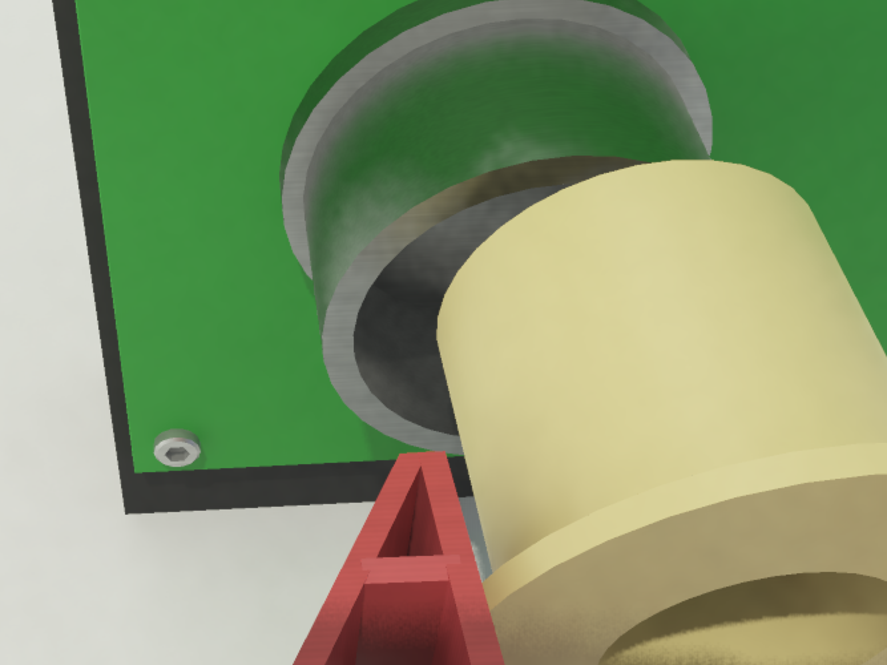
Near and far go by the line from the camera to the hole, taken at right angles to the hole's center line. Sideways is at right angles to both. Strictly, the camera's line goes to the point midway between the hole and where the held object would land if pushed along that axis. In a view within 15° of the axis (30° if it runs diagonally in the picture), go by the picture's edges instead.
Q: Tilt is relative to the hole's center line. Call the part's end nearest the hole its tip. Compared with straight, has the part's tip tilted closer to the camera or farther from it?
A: Closer to the camera.
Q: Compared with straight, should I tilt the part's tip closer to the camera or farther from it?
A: Farther from the camera.
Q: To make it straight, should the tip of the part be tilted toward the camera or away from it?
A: The tip should be tilted 3.4° away from the camera.
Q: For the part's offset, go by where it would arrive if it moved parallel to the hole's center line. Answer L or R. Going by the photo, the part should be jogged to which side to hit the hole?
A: L
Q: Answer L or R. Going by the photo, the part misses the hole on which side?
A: R
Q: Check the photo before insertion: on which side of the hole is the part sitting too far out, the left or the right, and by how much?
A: The right, 7.3 mm
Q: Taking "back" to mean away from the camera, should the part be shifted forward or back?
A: back
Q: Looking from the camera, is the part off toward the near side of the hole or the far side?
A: Near side
